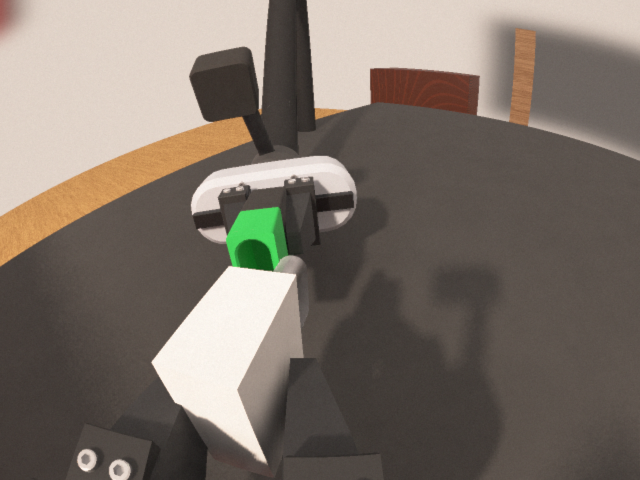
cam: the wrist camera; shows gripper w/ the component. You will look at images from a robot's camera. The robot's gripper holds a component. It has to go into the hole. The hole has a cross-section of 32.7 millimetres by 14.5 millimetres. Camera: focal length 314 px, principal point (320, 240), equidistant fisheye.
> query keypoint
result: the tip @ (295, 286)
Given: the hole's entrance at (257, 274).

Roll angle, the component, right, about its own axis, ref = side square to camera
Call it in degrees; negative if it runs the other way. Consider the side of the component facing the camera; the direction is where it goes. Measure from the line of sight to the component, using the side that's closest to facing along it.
-25

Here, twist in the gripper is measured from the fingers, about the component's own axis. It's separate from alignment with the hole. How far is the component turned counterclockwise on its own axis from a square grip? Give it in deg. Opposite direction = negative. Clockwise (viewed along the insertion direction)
+2

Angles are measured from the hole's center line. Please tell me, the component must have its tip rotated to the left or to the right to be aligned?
To the left.

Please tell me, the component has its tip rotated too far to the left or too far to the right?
Too far to the right.

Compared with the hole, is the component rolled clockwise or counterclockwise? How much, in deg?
clockwise, 4°

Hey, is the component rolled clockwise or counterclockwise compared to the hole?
clockwise

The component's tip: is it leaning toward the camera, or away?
toward

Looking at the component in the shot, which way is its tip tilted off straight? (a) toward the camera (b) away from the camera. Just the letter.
a

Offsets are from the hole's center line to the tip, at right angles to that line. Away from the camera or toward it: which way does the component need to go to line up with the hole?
away

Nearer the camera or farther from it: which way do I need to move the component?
Farther from it.

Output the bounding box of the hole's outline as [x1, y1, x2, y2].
[236, 241, 277, 303]

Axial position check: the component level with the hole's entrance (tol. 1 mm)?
no

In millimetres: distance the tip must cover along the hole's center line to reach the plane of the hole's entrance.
16.0 mm

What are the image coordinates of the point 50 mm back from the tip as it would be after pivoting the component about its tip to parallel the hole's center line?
(287, 399)
